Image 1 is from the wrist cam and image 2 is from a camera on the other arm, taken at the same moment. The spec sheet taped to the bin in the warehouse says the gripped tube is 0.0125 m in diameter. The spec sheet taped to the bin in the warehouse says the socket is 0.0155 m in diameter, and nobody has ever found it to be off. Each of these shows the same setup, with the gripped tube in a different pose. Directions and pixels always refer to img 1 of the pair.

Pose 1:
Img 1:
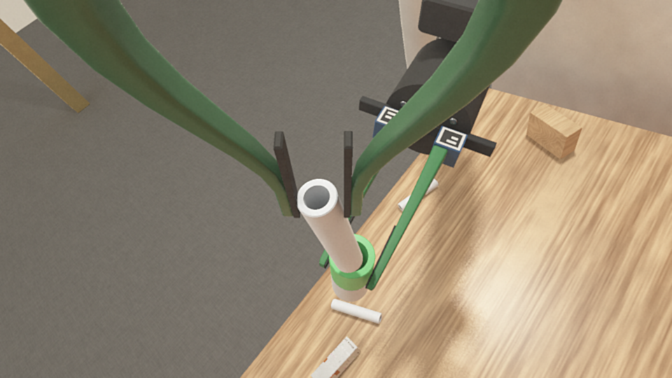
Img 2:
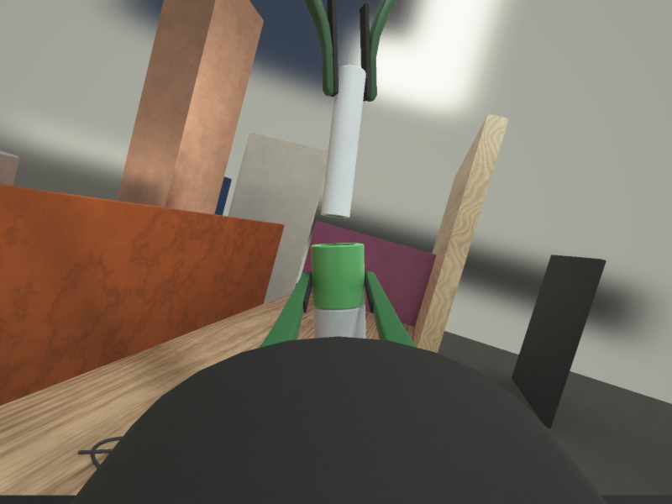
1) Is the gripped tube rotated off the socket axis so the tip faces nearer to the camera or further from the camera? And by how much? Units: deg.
1° further

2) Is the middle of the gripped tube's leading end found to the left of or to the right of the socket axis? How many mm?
1.6 mm left

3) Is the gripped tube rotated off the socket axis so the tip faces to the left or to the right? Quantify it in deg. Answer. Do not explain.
9° right

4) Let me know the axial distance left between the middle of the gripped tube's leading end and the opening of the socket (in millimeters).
12.1

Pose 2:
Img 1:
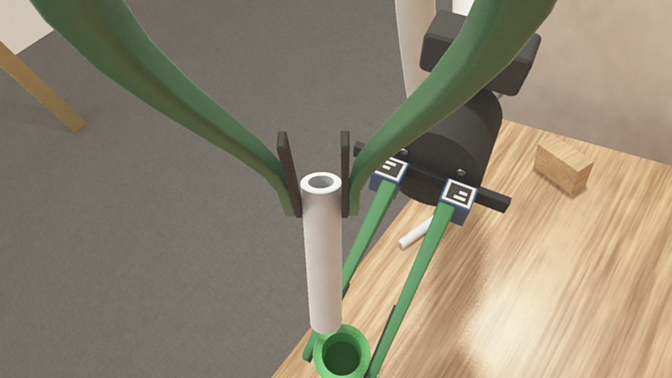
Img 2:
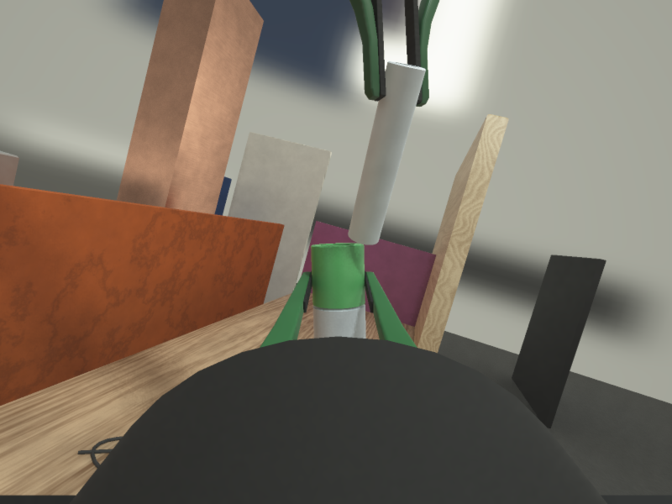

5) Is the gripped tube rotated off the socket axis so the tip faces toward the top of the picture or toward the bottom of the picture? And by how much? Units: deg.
29° down

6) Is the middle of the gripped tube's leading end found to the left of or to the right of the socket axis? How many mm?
6.0 mm left

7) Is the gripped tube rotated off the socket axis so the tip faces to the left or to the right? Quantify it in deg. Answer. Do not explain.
0°

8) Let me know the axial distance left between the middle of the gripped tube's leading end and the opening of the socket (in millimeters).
3.1

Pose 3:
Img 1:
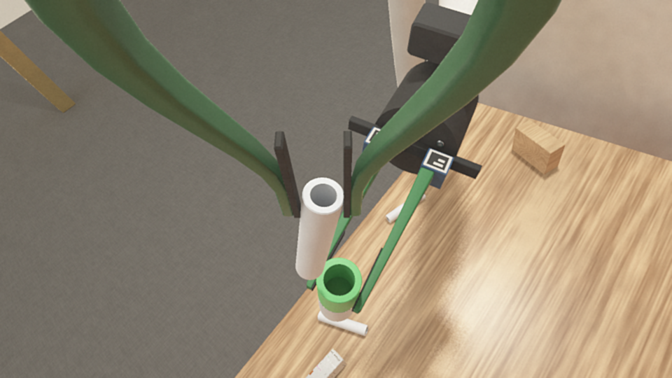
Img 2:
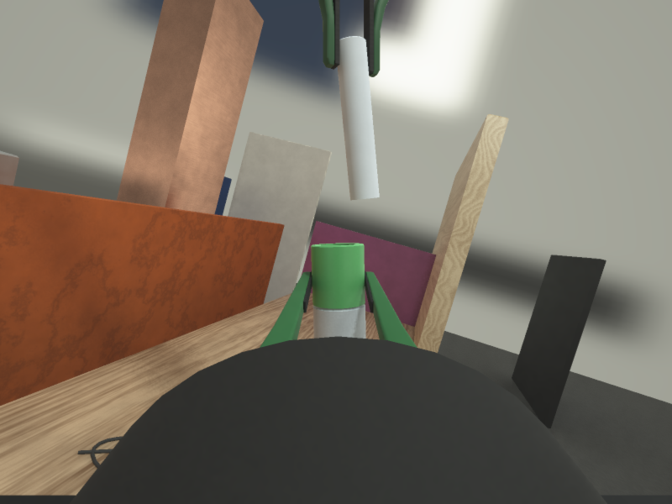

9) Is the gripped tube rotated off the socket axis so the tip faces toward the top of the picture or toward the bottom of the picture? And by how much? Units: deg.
2° down

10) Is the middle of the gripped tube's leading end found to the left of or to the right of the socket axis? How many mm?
13.3 mm left

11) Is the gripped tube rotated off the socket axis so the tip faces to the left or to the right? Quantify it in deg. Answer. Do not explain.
6° left

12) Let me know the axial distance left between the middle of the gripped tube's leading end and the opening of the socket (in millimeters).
19.2
